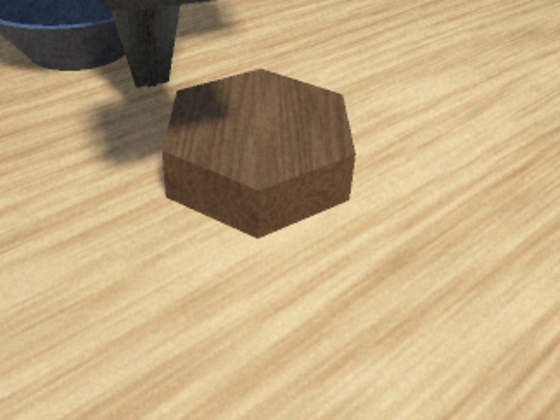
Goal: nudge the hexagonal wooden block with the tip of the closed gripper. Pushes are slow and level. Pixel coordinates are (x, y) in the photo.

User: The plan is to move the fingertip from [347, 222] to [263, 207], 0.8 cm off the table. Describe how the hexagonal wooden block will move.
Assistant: It slides, and turns clockwise by about 20° (seen from above).
